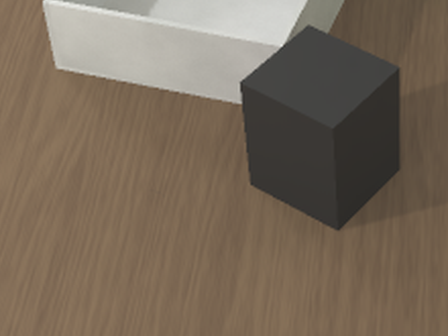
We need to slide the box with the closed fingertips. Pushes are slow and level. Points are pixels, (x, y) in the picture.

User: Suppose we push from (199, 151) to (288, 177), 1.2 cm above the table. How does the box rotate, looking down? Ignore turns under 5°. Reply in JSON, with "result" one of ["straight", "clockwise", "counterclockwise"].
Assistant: {"result": "counterclockwise"}
